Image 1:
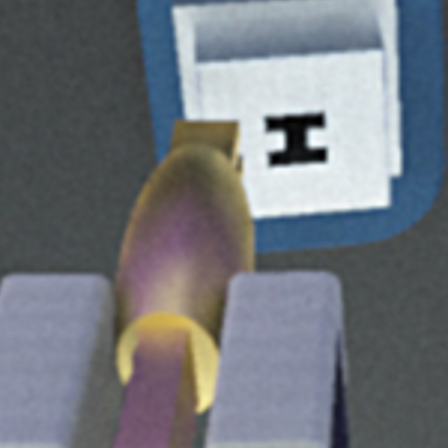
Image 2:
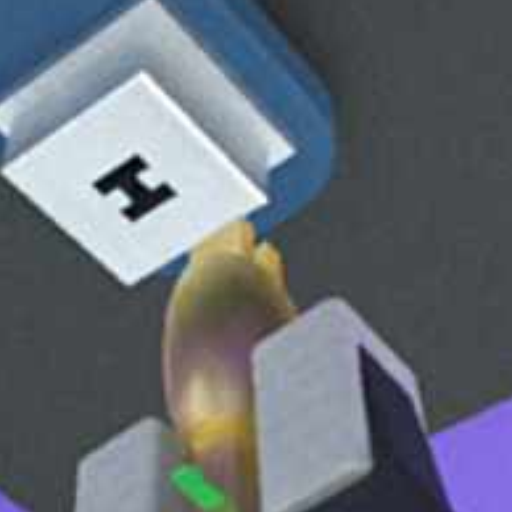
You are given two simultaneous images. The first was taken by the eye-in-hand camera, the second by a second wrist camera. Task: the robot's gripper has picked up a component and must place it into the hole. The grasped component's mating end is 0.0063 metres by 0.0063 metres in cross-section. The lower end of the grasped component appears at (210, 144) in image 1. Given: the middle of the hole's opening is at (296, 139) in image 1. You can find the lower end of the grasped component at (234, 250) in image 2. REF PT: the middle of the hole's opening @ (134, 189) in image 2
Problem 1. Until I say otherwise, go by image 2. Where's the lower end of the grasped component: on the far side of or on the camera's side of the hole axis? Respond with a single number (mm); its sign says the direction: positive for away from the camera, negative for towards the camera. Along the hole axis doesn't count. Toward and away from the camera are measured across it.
-1.4
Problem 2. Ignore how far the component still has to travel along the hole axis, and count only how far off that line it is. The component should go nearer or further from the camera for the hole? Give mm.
Further, 1.4 mm.
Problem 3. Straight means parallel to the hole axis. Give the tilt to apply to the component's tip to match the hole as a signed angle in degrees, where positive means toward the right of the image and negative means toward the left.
+3°
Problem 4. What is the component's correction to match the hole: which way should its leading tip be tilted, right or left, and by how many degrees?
Right, 3 degrees
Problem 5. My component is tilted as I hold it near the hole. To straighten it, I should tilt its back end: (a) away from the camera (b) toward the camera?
a
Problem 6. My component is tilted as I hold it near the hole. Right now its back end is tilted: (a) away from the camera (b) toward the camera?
b
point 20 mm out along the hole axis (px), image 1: (308, 250)
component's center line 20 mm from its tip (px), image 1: (186, 276)
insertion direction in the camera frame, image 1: [-0.12, -0.56, 0.82]
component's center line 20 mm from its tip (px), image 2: (241, 376)
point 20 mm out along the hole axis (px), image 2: (117, 322)
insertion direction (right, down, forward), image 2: [0.01, -0.75, 0.66]
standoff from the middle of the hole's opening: 9.6 mm
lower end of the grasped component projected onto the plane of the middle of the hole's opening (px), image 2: (237, 188)
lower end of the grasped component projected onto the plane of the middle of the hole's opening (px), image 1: (209, 94)
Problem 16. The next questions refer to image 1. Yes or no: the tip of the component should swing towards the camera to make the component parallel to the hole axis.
no
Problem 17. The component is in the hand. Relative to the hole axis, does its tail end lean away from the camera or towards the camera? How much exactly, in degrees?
3° away
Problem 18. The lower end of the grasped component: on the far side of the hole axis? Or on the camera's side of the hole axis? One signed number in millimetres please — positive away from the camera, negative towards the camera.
-6.2
